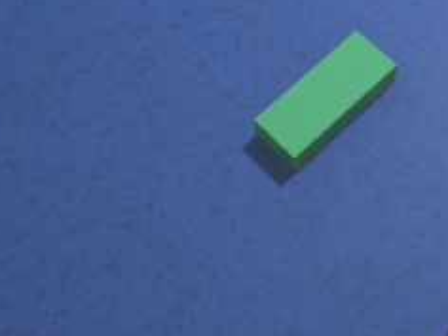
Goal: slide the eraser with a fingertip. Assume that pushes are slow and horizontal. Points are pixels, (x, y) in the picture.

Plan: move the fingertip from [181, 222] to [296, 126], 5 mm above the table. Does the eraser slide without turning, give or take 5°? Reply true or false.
true
